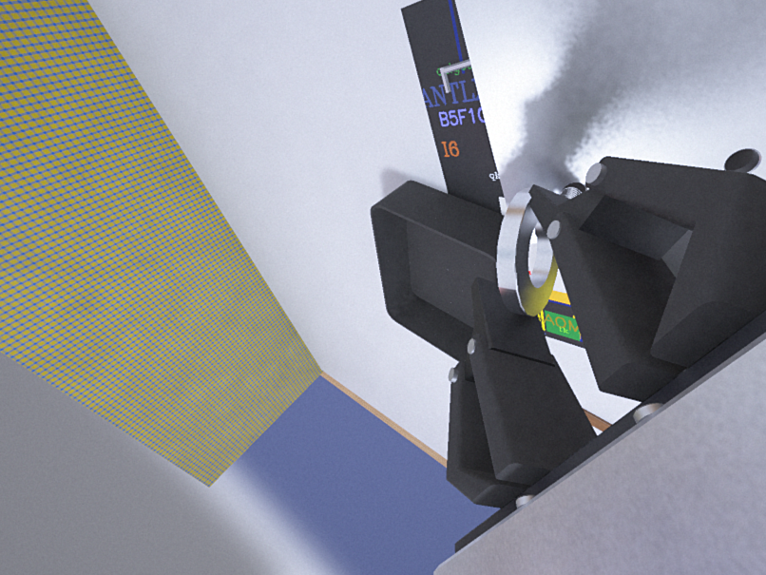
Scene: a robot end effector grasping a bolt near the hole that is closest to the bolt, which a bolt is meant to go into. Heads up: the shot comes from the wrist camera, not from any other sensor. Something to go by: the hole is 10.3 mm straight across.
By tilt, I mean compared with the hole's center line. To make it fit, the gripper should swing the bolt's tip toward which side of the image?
Left

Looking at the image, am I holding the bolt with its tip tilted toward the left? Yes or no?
No

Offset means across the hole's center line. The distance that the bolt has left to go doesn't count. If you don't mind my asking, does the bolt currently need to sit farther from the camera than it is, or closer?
farther

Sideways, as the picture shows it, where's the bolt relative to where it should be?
Too far left

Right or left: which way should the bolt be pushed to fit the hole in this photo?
It should be pushed to the right.
